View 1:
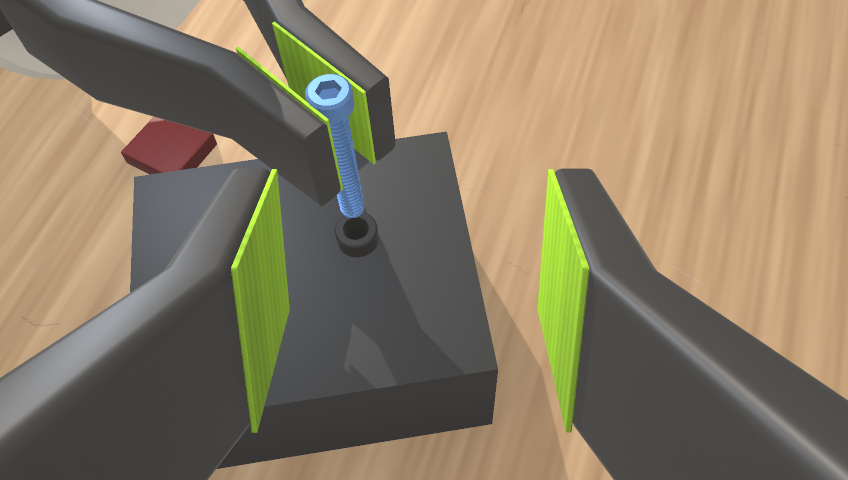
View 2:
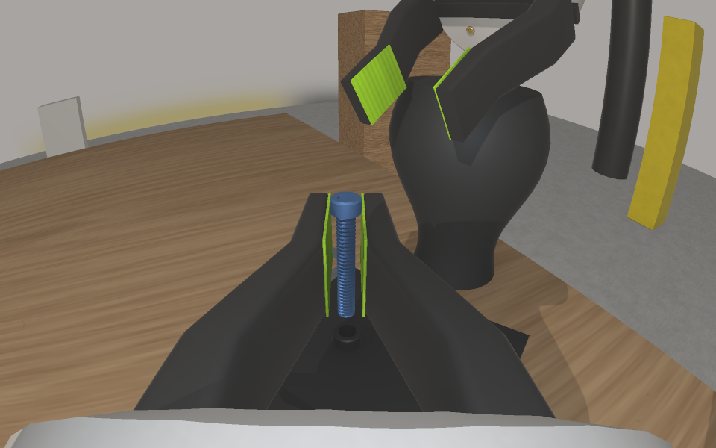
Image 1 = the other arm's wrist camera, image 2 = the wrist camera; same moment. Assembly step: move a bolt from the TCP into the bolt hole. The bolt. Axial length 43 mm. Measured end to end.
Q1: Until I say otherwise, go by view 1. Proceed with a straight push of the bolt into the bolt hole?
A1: Yes. It's lined up and straight, so slide it straight in.
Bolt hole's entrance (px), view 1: (355, 228)
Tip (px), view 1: (352, 208)
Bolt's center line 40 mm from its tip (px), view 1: (330, 99)
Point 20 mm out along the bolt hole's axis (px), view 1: (346, 182)
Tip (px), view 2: (346, 312)
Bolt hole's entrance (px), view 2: (347, 330)
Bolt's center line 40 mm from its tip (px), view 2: (345, 206)
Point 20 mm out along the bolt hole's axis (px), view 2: (346, 286)
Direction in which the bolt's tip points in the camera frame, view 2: [0.00, 0.89, 0.46]
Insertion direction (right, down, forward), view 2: [0.00, 0.88, 0.47]
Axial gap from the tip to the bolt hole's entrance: 9 mm
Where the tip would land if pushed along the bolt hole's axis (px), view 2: (346, 331)
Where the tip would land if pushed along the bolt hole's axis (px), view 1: (356, 227)
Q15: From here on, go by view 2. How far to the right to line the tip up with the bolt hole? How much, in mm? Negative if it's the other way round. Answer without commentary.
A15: 0
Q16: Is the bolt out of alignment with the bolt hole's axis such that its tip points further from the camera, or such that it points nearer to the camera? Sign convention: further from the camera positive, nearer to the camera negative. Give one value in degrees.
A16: 0
